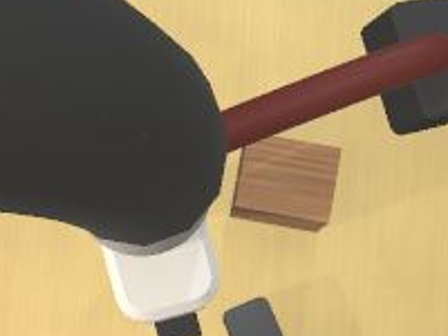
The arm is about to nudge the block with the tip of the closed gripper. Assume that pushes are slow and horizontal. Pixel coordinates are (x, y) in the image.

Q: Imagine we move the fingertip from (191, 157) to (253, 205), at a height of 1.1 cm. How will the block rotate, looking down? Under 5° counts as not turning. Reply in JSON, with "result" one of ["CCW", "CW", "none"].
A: {"result": "CCW"}
